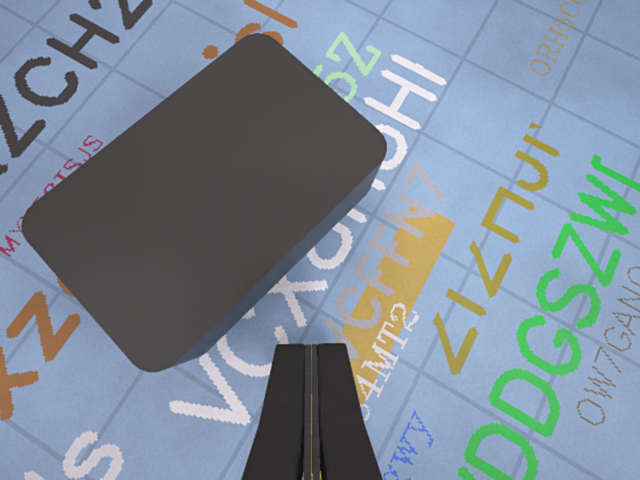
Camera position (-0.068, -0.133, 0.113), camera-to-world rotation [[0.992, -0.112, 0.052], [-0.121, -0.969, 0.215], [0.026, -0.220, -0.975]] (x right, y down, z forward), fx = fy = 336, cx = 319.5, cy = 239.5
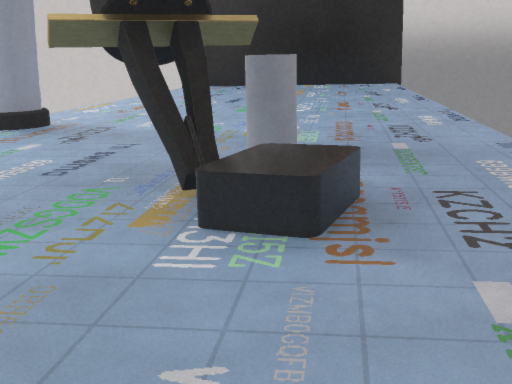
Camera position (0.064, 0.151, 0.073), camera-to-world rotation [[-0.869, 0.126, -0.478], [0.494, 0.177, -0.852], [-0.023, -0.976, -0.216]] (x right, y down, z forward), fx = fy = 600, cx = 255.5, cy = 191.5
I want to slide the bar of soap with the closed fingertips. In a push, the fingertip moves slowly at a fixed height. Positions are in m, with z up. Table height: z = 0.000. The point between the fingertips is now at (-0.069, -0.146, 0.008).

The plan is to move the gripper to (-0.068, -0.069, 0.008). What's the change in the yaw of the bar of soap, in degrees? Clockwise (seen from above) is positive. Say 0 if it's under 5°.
-37

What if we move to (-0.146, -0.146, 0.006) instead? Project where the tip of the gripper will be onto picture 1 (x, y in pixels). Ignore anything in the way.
(46, 397)
